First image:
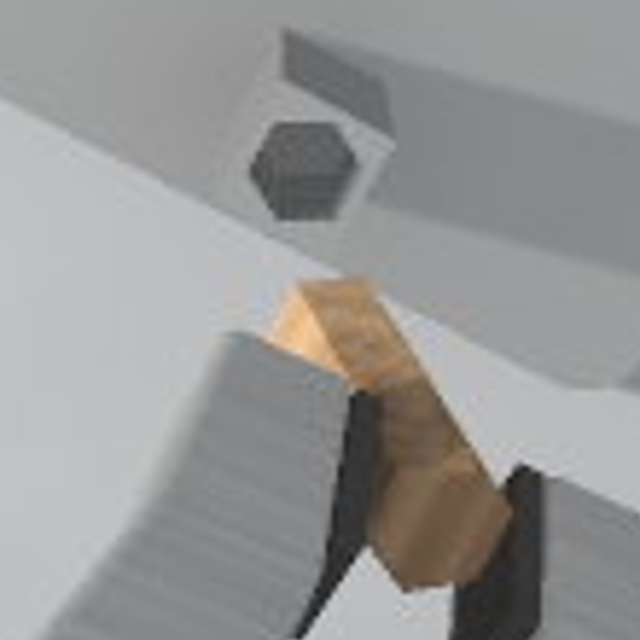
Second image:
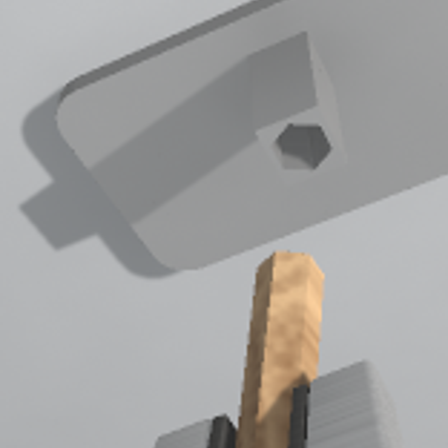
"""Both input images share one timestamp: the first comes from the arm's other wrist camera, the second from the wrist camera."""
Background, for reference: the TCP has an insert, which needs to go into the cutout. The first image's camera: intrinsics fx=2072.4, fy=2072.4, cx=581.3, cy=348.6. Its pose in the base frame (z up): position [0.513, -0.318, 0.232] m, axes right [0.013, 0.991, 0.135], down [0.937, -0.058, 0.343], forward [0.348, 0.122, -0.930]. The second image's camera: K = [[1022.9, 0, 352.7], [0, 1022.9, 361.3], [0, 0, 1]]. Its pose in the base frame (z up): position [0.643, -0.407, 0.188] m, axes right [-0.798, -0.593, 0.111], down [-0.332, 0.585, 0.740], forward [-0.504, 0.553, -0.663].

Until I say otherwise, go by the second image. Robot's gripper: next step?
Tilt the insert's rear end 9° right and 6° to the near side, pivoting on its tip. Shift the insert 4.3 mm right and 1.8 mm to the far side. Then slide it straight in.
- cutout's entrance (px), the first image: x=305, y=171
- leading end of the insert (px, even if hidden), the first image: x=329, y=329
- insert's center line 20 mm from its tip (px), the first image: x=383, y=425
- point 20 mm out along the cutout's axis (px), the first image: x=308, y=230
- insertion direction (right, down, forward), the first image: [-0.13, -0.34, 0.93]
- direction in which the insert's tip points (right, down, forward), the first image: [-0.31, -0.37, 0.87]
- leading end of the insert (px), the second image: x=290, y=269
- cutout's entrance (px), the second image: x=301, y=147
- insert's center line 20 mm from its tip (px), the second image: x=281, y=369
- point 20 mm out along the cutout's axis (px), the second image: x=310, y=216
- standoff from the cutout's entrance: 34.5 mm
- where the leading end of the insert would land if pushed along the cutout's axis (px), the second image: x=277, y=142
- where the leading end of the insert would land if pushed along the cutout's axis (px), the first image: x=322, y=214

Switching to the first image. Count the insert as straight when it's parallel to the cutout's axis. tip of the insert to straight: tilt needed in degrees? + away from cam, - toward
+3°

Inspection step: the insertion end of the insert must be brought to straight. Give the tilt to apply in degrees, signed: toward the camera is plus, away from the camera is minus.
-3°
